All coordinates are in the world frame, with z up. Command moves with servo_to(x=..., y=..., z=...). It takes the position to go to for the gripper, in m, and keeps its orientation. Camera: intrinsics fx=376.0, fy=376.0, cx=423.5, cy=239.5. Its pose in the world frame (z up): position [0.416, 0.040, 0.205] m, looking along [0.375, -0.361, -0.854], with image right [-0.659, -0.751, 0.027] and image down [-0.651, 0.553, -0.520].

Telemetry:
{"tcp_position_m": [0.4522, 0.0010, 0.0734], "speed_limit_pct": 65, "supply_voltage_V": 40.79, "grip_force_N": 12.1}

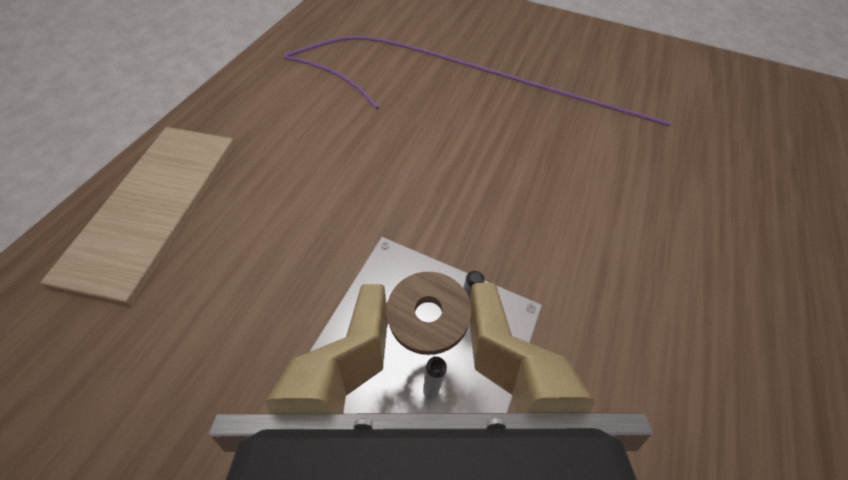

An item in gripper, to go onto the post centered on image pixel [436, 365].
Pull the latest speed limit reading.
65%

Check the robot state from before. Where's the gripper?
[0.4522, 0.0010, 0.0734]

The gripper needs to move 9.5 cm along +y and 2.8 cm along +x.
servo_to(x=0.4802, y=0.0960, z=0.0734)
